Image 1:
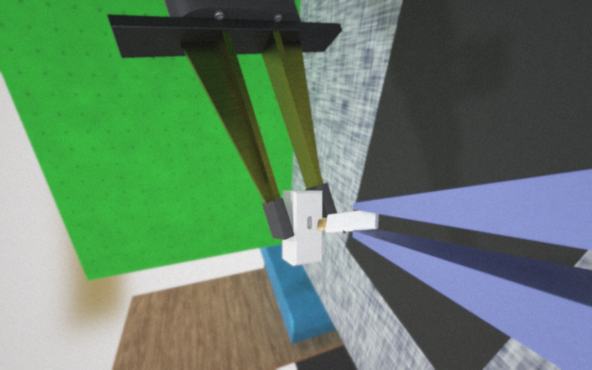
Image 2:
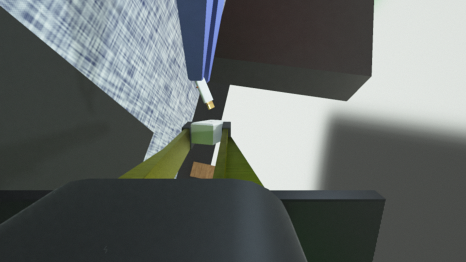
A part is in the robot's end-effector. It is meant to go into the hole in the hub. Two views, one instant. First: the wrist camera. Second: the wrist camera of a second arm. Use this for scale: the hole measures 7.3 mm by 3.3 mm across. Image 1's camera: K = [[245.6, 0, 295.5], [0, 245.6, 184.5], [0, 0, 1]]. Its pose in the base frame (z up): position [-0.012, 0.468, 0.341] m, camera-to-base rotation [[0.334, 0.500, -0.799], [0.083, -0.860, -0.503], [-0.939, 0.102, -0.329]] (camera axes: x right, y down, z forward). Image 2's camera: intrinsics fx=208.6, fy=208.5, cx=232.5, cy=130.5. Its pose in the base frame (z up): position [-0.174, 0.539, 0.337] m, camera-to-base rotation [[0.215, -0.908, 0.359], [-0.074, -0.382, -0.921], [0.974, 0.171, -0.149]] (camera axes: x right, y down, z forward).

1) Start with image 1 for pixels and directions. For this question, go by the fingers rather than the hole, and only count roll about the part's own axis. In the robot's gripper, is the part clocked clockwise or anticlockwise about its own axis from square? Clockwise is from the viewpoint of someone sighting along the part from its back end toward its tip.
Clockwise
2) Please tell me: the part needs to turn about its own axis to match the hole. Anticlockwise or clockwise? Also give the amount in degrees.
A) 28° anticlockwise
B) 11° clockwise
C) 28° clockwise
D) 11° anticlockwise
A
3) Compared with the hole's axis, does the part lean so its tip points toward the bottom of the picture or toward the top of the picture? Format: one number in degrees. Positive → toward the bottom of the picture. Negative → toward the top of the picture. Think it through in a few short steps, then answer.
Tip at [318, 224]
30 mm back along its center line: [373, 218]
If it were straight, that would be at [357, 235]
The difference has a component of 20.9 px toward the top of the picture
At about 2.41 px/mm, that's 20.9 / 2.41 = 8.7 mm
Its back end leans asin(8.7 / 30) = 17° that way, so its tip points toward the bottom of the picture
Answer: 17
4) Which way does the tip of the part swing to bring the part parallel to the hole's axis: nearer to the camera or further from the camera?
Further
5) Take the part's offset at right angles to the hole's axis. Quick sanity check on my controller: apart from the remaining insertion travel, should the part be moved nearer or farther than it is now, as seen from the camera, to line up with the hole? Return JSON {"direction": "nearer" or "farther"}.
{"direction": "farther"}
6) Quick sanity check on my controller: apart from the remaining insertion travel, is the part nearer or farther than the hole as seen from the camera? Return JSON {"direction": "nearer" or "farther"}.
{"direction": "nearer"}
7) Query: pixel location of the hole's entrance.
[310, 222]
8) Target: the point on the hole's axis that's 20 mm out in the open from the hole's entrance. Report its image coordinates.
[330, 228]
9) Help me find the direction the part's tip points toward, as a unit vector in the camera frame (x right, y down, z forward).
[-0.73, 0.19, 0.66]
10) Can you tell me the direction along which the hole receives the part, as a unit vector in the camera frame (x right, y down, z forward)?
[-0.44, 0.00, 0.90]
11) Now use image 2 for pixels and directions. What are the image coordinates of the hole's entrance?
[210, 121]
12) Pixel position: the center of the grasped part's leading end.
[211, 108]
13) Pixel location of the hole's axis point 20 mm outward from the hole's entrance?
[210, 97]
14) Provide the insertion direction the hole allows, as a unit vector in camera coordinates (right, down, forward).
[-0.04, 0.99, 0.12]
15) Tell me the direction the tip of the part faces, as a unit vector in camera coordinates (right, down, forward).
[0.37, 0.91, 0.19]
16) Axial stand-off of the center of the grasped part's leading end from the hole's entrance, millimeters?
11.2 mm
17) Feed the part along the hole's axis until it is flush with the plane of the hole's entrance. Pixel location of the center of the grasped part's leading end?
[211, 121]
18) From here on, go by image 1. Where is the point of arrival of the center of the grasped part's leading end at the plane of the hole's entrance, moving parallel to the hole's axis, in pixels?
[308, 221]
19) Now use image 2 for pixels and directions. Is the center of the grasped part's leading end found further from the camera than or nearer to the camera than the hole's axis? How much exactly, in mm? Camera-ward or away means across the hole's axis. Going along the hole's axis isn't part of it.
1.1 mm nearer
